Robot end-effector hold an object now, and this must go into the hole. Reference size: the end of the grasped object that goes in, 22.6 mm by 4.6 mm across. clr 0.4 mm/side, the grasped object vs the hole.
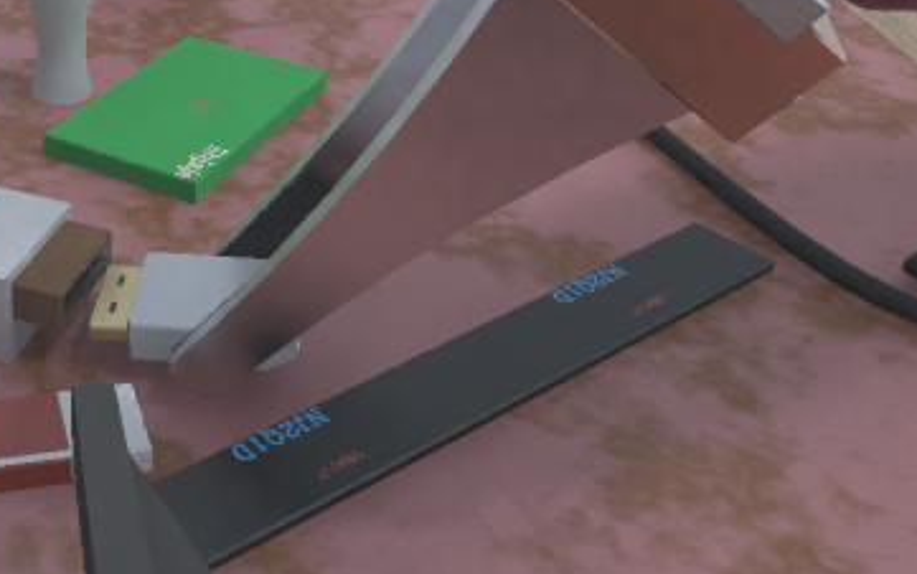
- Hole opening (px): [87, 279]
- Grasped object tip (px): [99, 301]
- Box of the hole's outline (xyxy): [63, 244, 108, 316]
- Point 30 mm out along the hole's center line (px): [217, 312]
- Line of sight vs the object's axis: 79 degrees
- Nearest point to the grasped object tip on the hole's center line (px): [99, 282]
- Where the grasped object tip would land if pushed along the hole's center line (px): [87, 297]
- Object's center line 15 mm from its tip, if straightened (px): [162, 317]

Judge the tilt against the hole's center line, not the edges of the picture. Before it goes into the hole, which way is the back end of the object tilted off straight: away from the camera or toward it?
The back end is tilted 8° away from the camera.

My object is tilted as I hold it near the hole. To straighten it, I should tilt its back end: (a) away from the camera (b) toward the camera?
b

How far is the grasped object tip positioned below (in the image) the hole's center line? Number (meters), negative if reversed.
+0.0039

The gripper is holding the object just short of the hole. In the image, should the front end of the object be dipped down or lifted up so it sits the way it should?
up

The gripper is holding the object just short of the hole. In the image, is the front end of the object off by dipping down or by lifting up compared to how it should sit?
down

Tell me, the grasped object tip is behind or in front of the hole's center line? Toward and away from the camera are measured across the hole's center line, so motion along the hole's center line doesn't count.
Behind

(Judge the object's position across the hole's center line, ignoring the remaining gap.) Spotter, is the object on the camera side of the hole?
No
